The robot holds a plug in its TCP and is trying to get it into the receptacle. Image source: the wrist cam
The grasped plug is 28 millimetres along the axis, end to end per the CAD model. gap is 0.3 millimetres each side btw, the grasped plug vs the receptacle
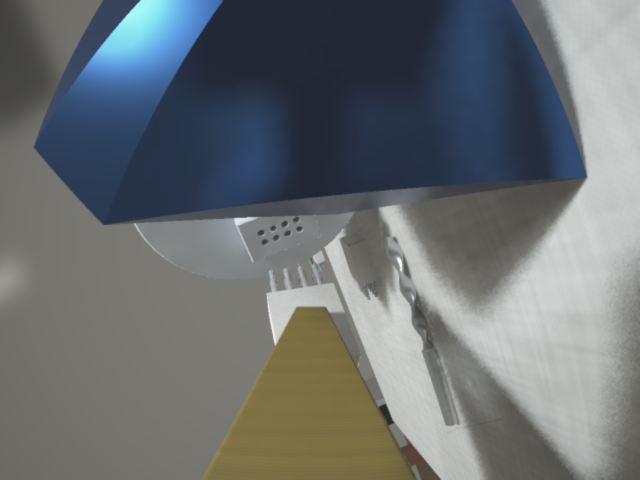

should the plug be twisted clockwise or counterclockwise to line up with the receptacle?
counterclockwise
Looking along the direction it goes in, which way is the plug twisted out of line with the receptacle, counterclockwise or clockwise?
It's twisted 13° clockwise out of line.
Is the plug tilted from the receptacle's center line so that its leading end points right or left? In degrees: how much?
Right, 5°
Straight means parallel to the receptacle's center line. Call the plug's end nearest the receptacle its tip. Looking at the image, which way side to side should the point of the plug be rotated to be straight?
Left
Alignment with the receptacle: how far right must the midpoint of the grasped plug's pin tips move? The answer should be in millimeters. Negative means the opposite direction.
+1.2
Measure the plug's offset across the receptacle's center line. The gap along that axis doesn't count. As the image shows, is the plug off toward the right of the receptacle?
No
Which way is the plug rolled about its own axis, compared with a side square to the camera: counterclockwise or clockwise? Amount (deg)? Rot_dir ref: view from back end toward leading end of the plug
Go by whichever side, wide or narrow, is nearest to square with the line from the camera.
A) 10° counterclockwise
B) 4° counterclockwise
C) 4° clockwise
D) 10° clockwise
D
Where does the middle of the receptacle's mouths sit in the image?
(280, 231)
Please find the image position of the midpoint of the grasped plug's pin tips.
(293, 274)
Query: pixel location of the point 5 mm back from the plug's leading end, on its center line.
(297, 288)
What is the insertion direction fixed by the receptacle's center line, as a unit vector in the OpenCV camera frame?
[-0.32, -0.58, 0.75]
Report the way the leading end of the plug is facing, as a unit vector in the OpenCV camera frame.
[-0.24, -0.62, 0.74]
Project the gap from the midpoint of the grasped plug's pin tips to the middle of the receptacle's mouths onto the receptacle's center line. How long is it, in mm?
17.8 mm
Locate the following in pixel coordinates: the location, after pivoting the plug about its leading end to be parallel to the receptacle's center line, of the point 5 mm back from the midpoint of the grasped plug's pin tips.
(299, 288)
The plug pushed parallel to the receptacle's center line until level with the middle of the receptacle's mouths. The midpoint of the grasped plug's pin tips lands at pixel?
(276, 232)
